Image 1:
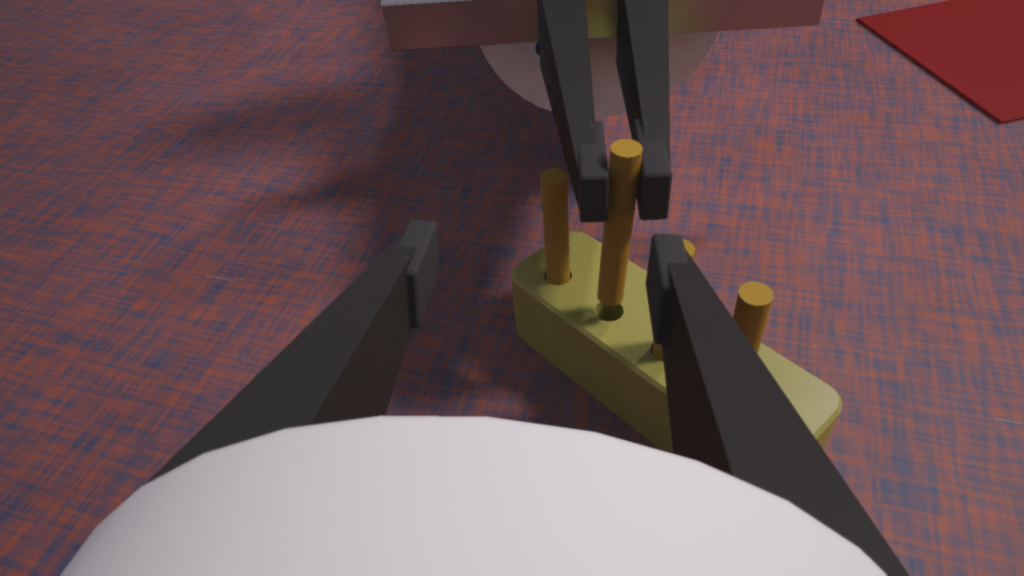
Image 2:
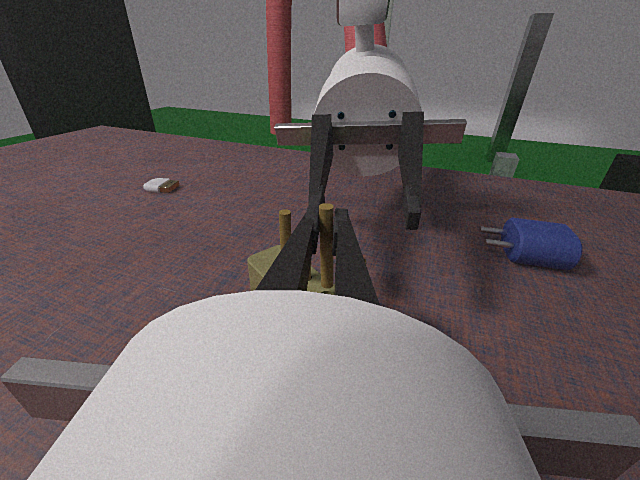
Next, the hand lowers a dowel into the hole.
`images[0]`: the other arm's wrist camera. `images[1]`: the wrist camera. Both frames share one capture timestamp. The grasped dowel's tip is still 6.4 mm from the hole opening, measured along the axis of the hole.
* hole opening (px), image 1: (609,310)
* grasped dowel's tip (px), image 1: (610,296)
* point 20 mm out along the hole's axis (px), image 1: (610,252)
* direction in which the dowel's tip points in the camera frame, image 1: [0.02, 0.70, 0.72]
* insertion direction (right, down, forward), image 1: [0.08, 0.70, 0.71]
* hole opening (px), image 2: (326,295)
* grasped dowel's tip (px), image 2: (327,284)
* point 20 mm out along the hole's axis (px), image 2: (328,264)
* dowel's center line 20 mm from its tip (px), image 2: (326,251)
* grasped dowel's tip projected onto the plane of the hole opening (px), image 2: (326,294)
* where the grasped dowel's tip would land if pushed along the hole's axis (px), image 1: (609,314)

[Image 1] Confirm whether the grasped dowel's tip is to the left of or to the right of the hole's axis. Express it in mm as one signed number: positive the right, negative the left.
0.2

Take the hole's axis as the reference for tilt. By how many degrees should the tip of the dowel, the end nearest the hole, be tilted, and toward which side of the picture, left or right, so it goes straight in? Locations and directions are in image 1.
3° to the right

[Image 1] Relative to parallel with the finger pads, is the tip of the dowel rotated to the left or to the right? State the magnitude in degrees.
3° left

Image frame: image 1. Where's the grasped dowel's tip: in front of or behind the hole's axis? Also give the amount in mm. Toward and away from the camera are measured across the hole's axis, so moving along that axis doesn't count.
1.2 mm in front

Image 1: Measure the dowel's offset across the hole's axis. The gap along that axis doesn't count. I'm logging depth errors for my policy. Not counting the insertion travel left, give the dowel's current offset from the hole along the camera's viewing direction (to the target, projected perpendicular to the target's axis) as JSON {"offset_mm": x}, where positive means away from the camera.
{"offset_mm": -1.2}
